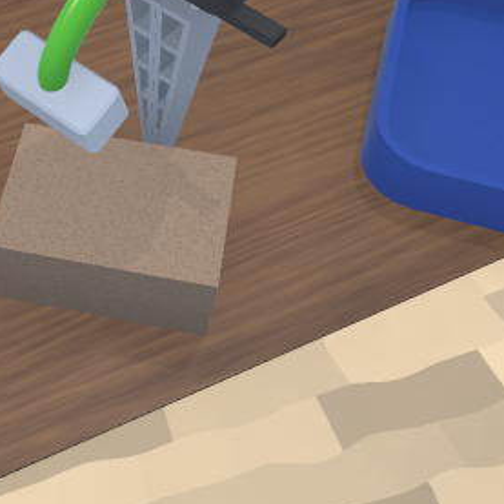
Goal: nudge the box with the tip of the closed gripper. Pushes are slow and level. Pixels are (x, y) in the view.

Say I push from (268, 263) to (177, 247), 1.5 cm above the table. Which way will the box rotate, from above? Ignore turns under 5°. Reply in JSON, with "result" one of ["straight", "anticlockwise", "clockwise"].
{"result": "straight"}

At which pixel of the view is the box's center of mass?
(114, 227)
